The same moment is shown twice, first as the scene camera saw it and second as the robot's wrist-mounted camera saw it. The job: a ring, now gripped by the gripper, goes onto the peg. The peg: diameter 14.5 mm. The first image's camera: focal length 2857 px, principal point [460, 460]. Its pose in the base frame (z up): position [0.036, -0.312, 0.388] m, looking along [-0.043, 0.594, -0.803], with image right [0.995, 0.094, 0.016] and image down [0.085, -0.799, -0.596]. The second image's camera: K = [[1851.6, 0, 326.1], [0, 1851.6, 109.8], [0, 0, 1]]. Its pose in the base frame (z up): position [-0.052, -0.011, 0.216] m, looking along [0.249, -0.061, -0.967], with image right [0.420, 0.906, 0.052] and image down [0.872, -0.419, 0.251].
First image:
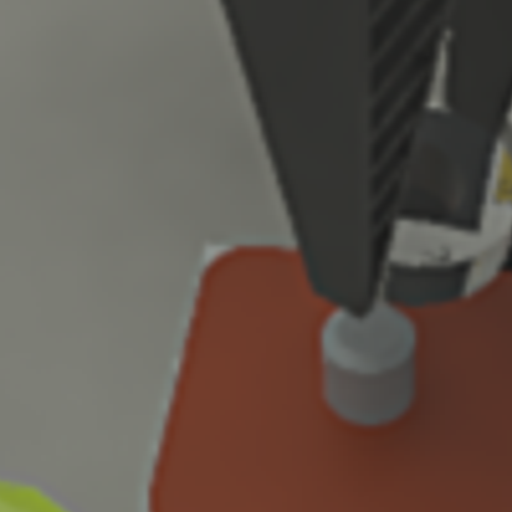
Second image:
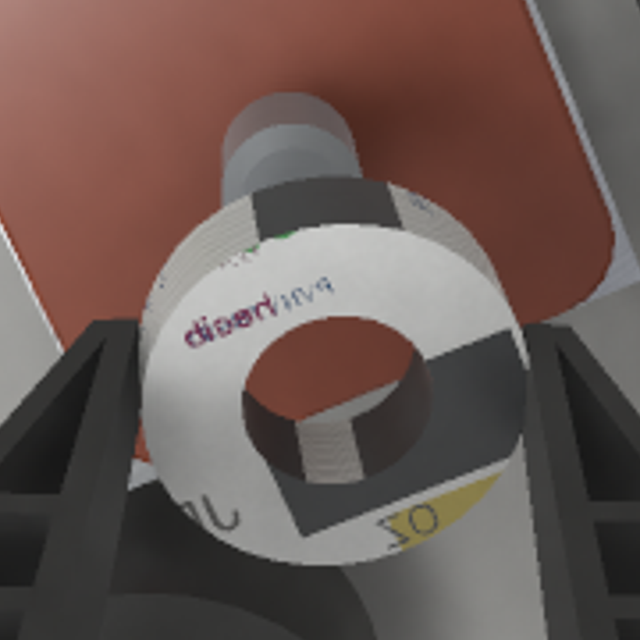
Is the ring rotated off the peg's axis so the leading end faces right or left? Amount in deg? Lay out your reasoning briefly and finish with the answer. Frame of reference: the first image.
Leading end at [402, 222]
10 mm back along its center line: [412, 178]
If it were straight, that would be at [402, 177]
The difference has a component of 9.8 px right
At about 6.8 px/mm, that's 9.8 / 6.8 = 1.4 mm
Its rear end leans asin(1.4 / 10) = 8° that way, so its leading end points left
Final answer: 8 degrees left
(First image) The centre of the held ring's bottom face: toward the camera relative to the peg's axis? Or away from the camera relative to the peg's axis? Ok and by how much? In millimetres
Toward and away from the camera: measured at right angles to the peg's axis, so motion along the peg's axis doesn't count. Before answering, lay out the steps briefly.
The first image: leading end at [402, 222], peg at [368, 329]
The second image: leading end at [324, 343], peg at [293, 198]
Let g be the gap along the axis, d the offset away from the first image's camera, and s the offset to the right in the first image
s ≈ 5.3 mm
In the first image it looks 15.8 mm out along the axis: 0.63 g + 0.78 d - 0.01 s = 15.8
In the second image it looks 1.2 mm across the axis (right is positive): 0.9 d + 0.43 s = 1.2
Solving: g = 26.6 mm, d = -1.2 mm
Final answer: 1.2 mm toward
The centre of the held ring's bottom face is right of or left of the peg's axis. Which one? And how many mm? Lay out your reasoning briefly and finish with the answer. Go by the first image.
Leading end at [402, 222], peg at [368, 329]
Gap along the axis ≈ 26.6 mm
Pushed straight on, it lands at [402, 334]
Its miss has a component of 33.6 px right
Scale that way ≈ 6.36 px/mm
Offset = 33.6 / 6.36 = 5.3 mm
Final answer: 5.3 mm right
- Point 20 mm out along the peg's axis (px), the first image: [367, 245]
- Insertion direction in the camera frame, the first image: [-0.02, 0.60, 0.80]
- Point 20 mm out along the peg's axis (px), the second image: [300, 264]
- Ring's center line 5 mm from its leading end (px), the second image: [331, 372]
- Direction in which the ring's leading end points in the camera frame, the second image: [-0.12, -0.37, 0.92]
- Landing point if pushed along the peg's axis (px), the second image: [311, 246]
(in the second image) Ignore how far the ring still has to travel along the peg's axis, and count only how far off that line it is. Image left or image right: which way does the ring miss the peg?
Image right
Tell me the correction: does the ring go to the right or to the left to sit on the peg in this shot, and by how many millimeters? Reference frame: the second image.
To the left, 1.2 millimeters
